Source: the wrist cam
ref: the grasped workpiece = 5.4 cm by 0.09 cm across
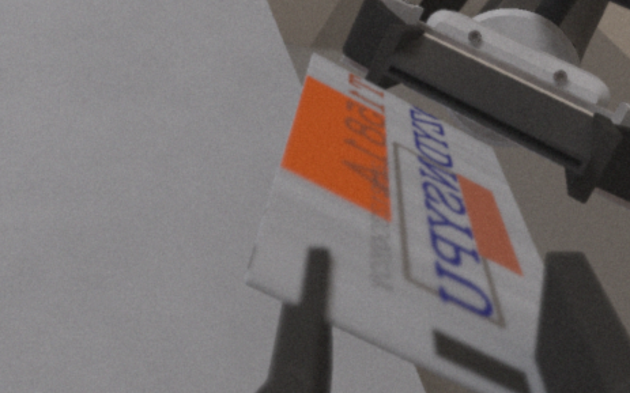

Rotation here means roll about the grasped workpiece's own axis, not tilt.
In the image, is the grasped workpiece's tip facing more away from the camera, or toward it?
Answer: Away
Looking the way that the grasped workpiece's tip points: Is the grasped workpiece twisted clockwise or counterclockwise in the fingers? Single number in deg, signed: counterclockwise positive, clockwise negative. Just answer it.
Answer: -29
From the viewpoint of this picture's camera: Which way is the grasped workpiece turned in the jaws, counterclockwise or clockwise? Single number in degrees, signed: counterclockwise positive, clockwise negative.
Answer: -29
